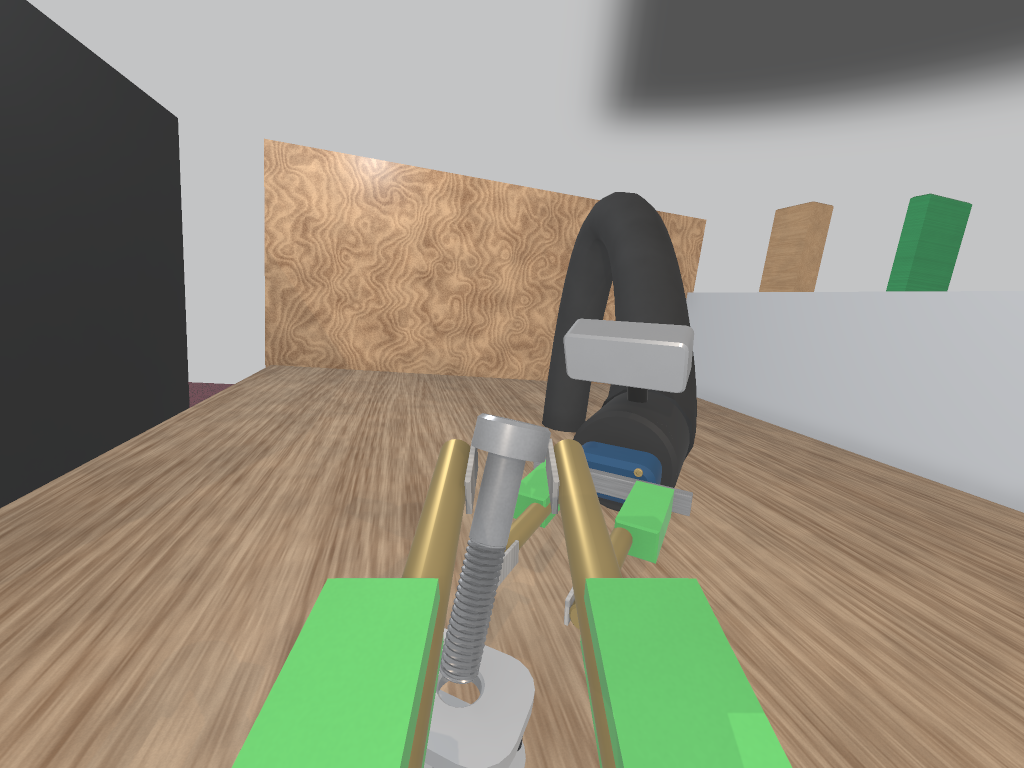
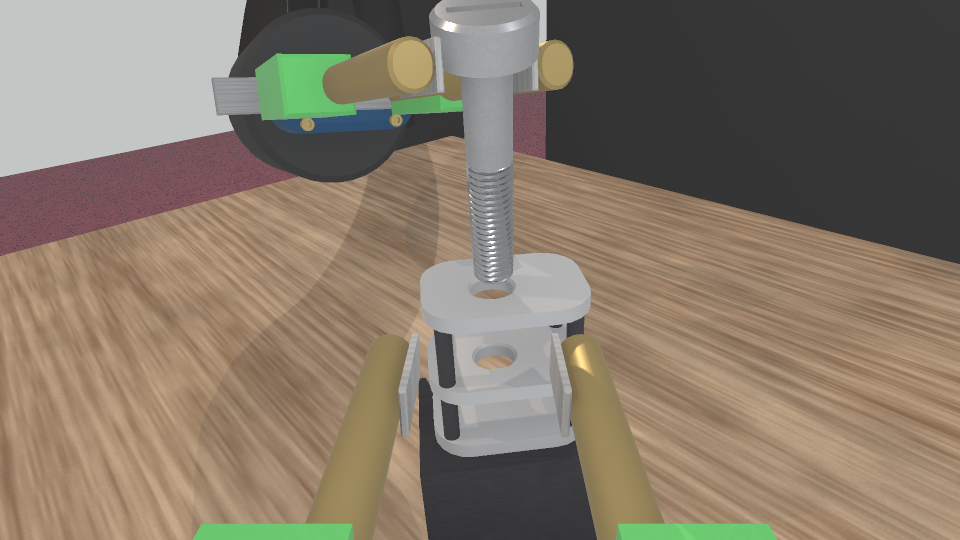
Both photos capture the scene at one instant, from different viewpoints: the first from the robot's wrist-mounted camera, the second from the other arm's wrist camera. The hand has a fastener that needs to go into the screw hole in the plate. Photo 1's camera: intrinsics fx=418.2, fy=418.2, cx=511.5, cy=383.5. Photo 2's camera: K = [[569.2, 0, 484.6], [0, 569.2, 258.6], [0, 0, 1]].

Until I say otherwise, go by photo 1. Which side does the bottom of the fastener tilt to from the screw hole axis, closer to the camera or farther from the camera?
closer

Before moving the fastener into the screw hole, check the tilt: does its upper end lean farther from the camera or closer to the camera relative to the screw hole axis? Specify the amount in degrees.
14 deg farther

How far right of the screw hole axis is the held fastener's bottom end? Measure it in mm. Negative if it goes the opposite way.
-1.0

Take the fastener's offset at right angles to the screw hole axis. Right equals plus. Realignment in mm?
1.0 mm

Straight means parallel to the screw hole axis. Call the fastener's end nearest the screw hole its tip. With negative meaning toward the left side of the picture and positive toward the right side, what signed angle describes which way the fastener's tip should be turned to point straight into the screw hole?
+8°

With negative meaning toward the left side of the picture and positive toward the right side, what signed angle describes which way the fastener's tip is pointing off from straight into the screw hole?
-8°

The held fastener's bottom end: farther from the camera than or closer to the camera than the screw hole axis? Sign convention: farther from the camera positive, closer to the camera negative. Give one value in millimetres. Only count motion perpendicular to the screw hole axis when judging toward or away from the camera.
-0.2
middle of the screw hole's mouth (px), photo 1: (460, 684)
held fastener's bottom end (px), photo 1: (458, 671)
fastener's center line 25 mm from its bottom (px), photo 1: (477, 585)
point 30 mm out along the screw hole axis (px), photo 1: (468, 594)
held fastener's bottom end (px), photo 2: (493, 271)
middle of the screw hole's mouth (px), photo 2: (491, 286)
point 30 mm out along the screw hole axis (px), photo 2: (487, 190)
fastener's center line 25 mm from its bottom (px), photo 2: (491, 202)
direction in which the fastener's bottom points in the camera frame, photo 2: [0.04, 0.74, 0.68]
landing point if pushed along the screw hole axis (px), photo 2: (494, 285)
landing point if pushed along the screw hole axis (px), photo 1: (456, 684)

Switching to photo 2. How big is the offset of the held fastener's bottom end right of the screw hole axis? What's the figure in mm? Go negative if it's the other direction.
0.7

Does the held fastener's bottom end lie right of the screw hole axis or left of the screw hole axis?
right

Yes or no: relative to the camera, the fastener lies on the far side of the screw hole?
Yes

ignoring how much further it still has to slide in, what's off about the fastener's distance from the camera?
it's too far
